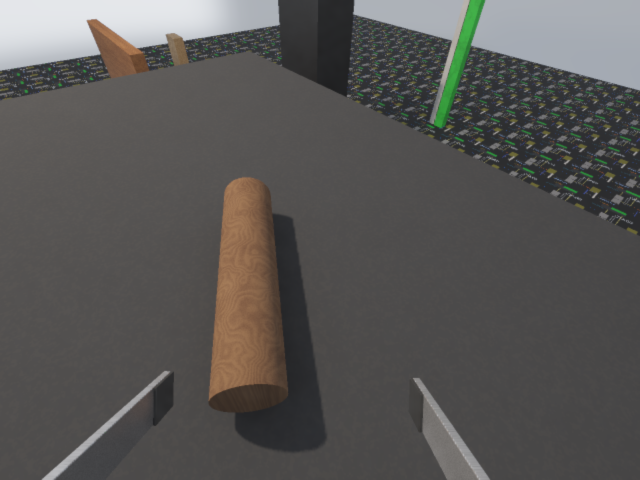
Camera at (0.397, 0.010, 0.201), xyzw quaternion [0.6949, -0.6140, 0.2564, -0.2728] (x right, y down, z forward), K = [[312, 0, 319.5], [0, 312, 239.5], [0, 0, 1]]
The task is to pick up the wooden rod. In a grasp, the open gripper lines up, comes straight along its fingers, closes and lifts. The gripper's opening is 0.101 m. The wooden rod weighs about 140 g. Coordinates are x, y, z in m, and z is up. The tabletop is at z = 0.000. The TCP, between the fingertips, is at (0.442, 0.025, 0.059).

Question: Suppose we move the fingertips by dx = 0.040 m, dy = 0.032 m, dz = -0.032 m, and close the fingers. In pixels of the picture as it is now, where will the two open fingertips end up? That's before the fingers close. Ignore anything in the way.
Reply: (168, 331) and (337, 335)

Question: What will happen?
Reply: It's held firmly, and lifts cleanly.
